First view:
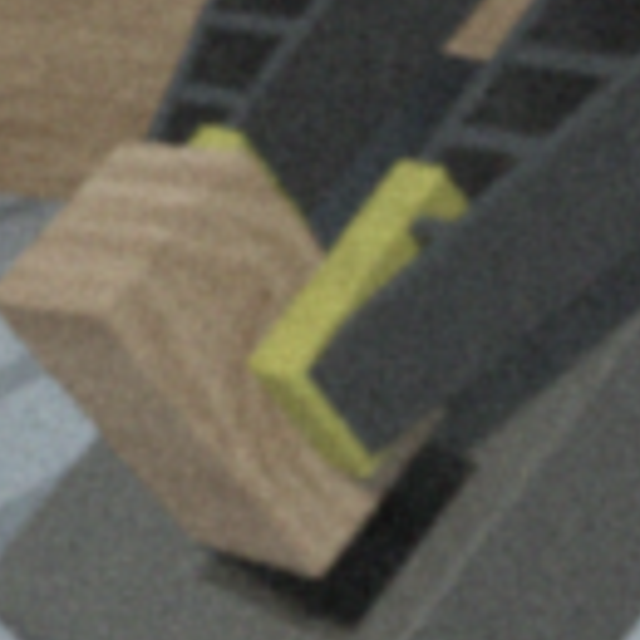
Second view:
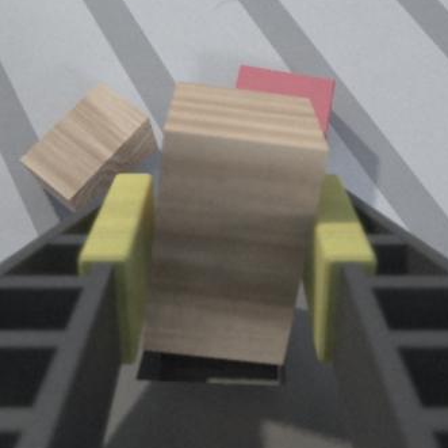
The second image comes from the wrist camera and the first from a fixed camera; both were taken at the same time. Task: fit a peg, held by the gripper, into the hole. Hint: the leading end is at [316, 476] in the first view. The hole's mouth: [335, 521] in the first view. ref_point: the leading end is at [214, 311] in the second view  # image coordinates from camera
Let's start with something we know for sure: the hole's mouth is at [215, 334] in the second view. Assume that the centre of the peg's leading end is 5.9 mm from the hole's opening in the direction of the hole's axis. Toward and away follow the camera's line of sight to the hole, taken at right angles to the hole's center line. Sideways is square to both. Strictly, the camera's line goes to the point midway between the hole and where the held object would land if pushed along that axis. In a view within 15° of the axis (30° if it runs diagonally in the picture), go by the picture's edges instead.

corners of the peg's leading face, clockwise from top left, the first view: [315, 386], [446, 411], [318, 576], [192, 539]
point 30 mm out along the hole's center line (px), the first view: [186, 339]
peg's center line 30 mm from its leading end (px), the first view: [149, 273]
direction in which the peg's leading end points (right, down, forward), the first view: [0.57, 0.70, 0.42]
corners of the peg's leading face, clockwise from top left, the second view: [157, 267], [273, 281], [282, 364], [142, 349]
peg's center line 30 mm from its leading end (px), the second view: [238, 152]
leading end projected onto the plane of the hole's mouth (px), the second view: [214, 340]
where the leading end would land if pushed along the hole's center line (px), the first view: [344, 510]
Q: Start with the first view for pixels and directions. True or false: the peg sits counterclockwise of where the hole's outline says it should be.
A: True.
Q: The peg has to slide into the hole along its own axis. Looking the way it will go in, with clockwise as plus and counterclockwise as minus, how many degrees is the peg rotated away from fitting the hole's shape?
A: -2.6°
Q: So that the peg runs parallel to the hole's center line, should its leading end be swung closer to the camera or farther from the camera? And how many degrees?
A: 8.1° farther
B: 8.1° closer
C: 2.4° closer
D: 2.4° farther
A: A
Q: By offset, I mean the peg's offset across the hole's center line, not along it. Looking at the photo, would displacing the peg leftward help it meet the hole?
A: Yes
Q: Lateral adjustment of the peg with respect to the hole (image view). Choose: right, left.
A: Left
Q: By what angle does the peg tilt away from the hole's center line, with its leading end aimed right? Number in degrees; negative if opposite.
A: 0.3
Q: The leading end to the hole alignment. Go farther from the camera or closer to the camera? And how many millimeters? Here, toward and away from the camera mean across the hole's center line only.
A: closer, 0.5 mm
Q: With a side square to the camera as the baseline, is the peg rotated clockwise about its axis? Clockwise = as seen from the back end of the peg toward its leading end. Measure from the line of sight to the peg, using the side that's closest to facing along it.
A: no
